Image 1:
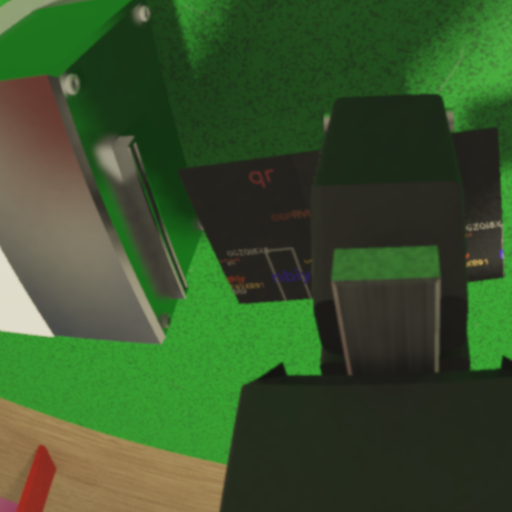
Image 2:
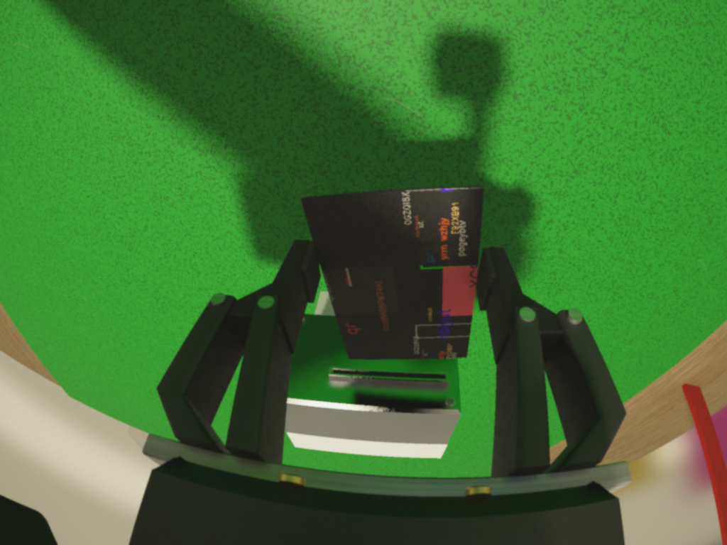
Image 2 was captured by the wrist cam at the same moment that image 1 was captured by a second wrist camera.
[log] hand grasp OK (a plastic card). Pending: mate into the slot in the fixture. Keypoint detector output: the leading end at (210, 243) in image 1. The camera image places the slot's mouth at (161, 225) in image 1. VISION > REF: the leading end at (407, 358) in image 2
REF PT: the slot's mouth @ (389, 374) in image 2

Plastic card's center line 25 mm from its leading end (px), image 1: (288, 235)
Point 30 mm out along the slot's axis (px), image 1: (256, 223)
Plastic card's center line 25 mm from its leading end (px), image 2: (404, 324)
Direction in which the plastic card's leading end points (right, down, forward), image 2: [0.14, 0.73, 0.67]
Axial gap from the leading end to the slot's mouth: 13.5 mm
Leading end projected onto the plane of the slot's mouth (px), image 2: (405, 373)
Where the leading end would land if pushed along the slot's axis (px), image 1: (169, 243)
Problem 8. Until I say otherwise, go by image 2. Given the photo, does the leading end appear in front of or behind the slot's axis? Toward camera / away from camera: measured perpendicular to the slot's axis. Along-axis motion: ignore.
Behind
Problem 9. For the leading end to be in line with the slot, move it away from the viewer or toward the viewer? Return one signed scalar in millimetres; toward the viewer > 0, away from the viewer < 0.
1.0
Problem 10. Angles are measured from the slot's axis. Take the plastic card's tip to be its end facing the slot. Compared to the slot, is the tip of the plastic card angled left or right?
Right.
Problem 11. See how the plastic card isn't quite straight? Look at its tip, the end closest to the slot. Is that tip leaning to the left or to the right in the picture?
Right
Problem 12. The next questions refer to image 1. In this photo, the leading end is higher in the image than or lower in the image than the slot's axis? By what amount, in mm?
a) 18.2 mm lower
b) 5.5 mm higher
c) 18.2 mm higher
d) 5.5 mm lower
d
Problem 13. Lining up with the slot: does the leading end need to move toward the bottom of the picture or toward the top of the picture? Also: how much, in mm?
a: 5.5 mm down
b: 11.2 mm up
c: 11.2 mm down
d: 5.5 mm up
d
